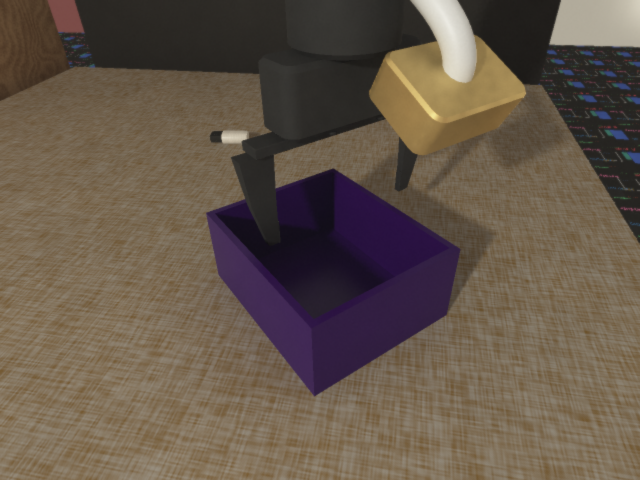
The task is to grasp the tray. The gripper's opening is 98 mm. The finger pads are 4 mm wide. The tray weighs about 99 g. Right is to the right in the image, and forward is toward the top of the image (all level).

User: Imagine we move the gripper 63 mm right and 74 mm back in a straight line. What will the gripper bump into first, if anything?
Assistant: The tray
